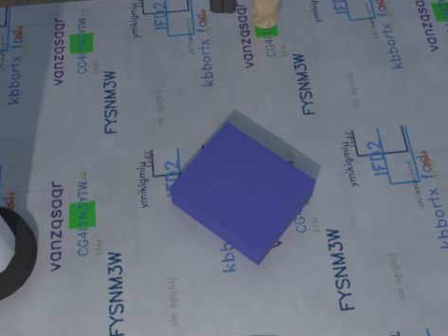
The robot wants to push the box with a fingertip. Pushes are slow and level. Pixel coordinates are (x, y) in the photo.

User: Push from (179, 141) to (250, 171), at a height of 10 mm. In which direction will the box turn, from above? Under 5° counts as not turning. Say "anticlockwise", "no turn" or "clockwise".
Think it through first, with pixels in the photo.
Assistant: In the photo, it goes mostly right.
The center of mass is at (242, 192).
The push's line passes above the center of mass.
Pushing right, above the center of mass, turns it clockwise.
Answer: clockwise
